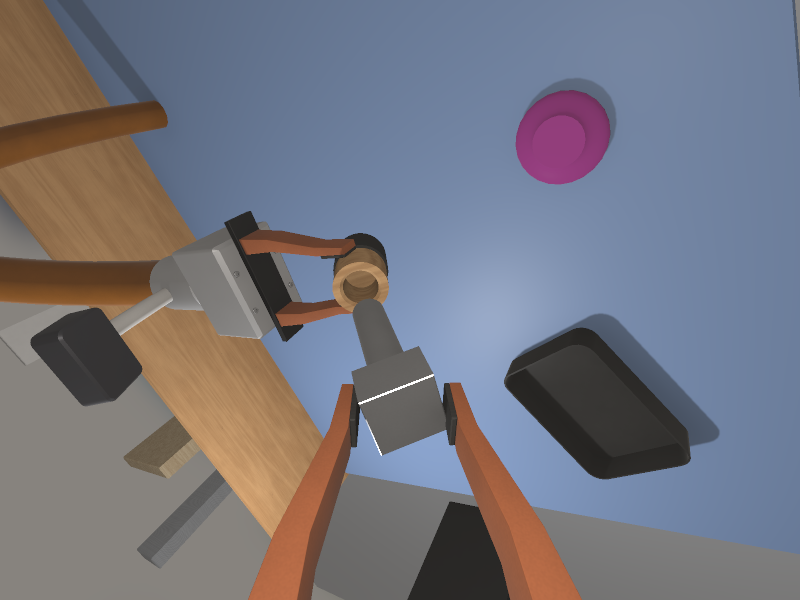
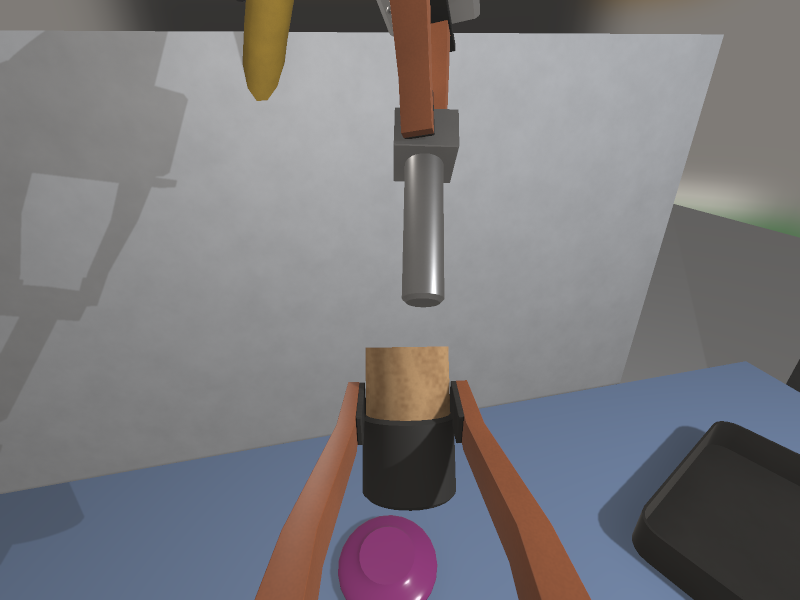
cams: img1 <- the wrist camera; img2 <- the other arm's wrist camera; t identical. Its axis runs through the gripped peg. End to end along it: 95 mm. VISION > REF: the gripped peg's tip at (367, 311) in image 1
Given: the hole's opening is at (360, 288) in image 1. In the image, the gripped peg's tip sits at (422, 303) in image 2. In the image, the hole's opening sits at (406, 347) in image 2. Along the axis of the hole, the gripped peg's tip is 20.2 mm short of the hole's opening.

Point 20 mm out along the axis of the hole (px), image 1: (360, 301)
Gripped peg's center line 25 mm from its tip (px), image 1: (375, 331)
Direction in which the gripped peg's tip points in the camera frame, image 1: [-0.24, -0.42, 0.87]
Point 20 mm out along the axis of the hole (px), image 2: (406, 303)
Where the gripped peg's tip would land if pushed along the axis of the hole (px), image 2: (423, 346)
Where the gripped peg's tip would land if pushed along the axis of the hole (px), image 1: (367, 297)
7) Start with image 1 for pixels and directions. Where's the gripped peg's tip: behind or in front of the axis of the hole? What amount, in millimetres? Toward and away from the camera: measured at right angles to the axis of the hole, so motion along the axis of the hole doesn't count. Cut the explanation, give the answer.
6.9 mm behind
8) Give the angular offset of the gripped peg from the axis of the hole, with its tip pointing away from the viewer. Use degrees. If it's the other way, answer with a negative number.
0
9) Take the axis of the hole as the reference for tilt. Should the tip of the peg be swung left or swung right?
It should be swung right.
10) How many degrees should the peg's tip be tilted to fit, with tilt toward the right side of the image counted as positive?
9°
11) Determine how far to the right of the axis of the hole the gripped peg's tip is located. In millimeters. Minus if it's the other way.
4.4
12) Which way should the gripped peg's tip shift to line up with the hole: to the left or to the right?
Left
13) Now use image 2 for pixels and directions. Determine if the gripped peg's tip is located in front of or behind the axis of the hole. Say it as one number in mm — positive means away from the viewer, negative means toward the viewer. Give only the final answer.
2.6
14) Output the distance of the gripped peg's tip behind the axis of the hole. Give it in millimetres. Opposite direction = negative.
2.6
